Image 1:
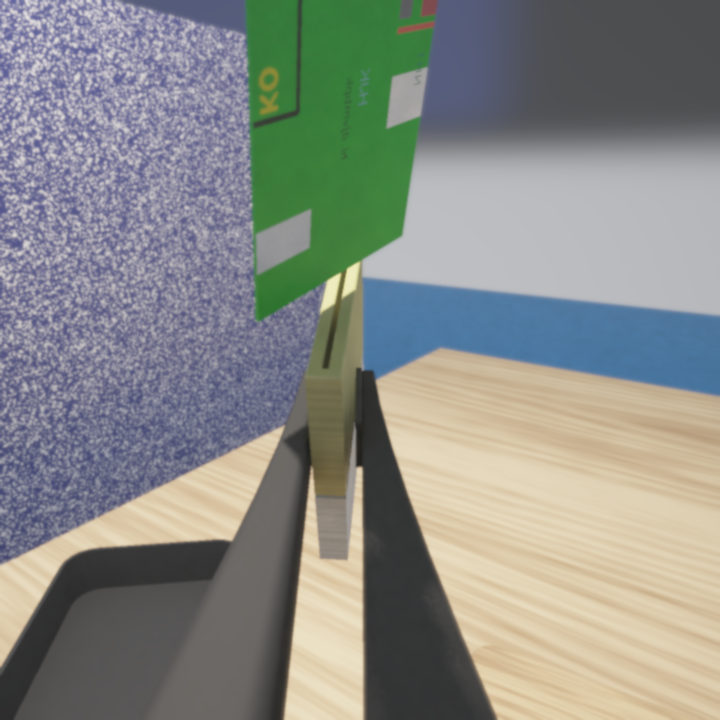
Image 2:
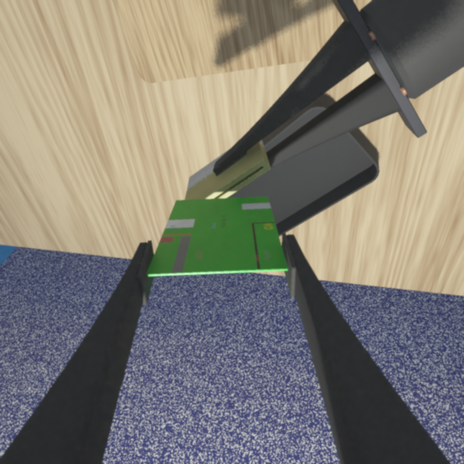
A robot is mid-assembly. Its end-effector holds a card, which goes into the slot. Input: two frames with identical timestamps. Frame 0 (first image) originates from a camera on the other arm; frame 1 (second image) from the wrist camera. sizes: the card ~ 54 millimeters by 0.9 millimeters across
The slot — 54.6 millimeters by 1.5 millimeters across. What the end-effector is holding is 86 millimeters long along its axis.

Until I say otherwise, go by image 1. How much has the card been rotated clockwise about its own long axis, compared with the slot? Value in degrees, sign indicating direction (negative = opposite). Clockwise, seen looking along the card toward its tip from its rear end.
33

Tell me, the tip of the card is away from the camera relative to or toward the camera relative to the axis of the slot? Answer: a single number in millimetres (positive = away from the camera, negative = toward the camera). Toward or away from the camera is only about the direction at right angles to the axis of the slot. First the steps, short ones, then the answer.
Image 1: tip at (338, 273), slot at (338, 299)
Image 2: tip at (221, 198), slot at (225, 192)
Let g be the gap along the axis, d the offset away from image 1's camera, and s the offset to the right in image 1
s ≈ 0.1 mm
In image 1 it looks 6.0 mm out along the axis: 0.86 g + 0.51 d = 6.0
In image 2 it looks -1.9 mm across the axis (right is positive): -0.74 d - 0.67 s = -1.9
Solving: g = 5.5 mm, d = 2.5 mm
Answer: 2.5

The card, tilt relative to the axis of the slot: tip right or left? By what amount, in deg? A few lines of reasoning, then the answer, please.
Tip at (338, 273)
50 mm back along its center line: (355, 39)
If it were straight, that would be at (329, 35)
The difference has a component of 25.4 px right
At about 5.39 px/mm, that's 25.4 / 5.39 = 4.7 mm
Its rear end leans asin(4.7 / 50) = 5° that way, so its tip points left
Answer: 5° left

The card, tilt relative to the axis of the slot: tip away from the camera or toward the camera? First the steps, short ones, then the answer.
If it were straight, the card would be seen about 62° from end-on
It's seen about 59° from end-on
Its rear end leans 62 - 59 = 3° toward the camera, so its tip points away from the camera
Answer: away

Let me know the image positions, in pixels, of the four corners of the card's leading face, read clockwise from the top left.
(260, 318), (396, 237), (399, 238), (263, 320)

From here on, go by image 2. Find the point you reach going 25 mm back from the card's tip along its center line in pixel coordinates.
(220, 214)

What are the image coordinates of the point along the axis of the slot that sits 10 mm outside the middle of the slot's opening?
(225, 199)

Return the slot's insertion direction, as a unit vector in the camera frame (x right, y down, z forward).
[-0.02, -0.50, 0.86]

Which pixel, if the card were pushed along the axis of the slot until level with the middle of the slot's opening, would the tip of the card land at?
(221, 194)

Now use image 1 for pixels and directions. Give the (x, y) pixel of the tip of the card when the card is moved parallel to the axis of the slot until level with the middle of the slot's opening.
(338, 294)

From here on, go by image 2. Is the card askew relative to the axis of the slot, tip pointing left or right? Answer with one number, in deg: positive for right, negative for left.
1

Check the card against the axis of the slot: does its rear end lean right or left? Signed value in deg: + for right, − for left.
-1
